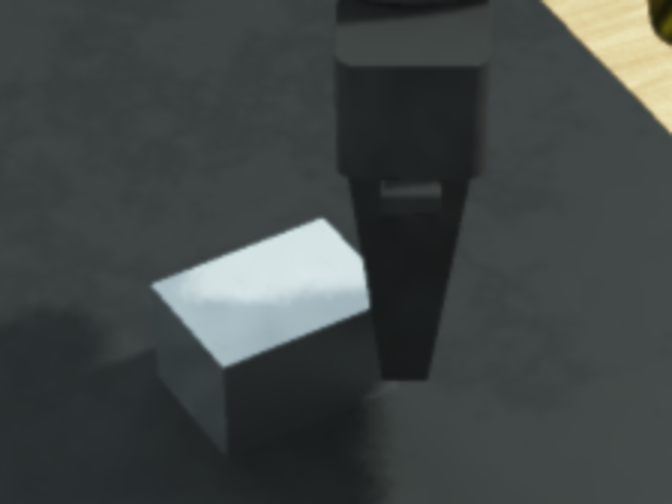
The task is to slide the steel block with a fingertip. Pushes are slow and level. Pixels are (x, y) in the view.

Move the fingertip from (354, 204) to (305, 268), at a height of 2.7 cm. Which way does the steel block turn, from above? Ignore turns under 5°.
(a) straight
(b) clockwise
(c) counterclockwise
a
